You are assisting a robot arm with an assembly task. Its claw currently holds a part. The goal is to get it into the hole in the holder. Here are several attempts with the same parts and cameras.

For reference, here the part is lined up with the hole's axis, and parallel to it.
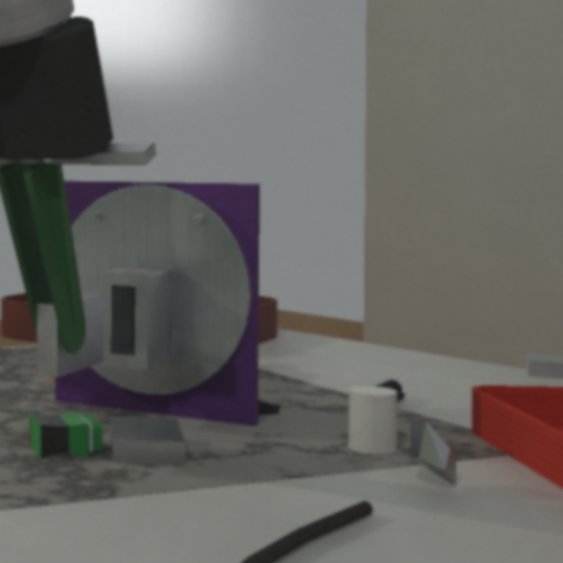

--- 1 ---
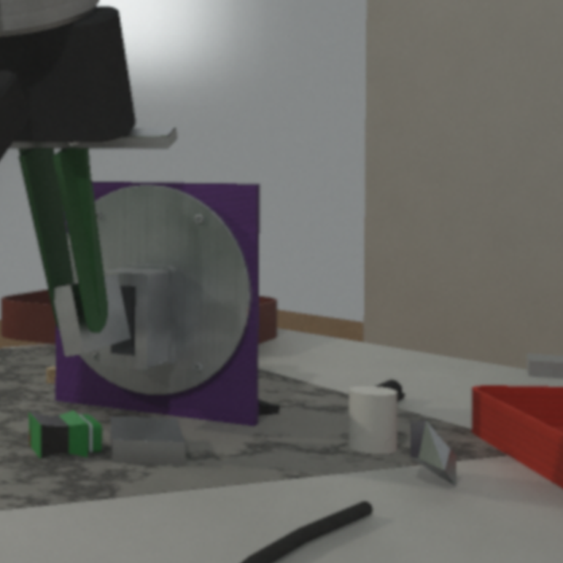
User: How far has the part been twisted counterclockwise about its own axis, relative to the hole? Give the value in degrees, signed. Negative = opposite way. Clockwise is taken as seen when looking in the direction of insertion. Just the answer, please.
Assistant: 13
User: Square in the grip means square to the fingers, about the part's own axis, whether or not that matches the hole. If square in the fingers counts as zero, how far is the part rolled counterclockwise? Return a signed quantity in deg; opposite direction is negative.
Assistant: 13
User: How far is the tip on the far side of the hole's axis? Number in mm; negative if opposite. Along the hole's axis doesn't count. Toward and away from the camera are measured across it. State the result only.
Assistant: -3
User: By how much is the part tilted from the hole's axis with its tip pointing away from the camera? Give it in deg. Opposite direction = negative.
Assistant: -2
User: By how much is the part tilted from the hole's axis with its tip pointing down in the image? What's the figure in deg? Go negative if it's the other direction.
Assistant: -1
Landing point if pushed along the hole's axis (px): (124, 305)

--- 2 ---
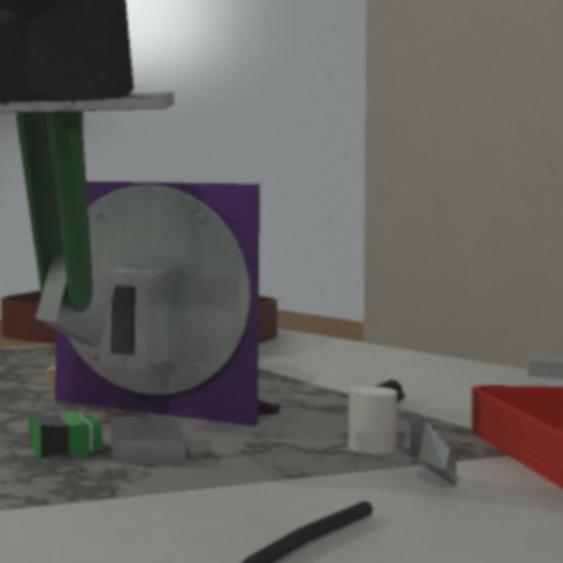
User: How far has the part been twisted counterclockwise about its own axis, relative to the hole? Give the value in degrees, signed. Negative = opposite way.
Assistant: -5
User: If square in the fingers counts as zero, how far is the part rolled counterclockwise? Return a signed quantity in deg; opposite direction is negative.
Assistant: -6
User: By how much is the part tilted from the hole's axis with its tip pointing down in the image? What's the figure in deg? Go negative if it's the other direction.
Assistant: 20
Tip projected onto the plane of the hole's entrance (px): (123, 307)

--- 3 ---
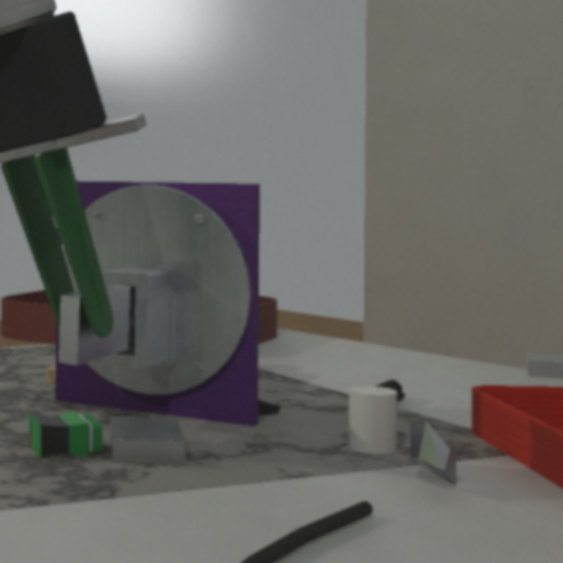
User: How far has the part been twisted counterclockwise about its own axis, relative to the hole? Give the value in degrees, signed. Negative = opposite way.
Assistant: -3
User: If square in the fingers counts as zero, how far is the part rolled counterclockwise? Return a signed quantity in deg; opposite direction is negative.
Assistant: -14
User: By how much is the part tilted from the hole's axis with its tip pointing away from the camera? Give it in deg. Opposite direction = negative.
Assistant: -5
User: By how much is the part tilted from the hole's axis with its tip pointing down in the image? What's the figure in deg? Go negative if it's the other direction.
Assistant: 0
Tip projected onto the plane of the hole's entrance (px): (123, 315)
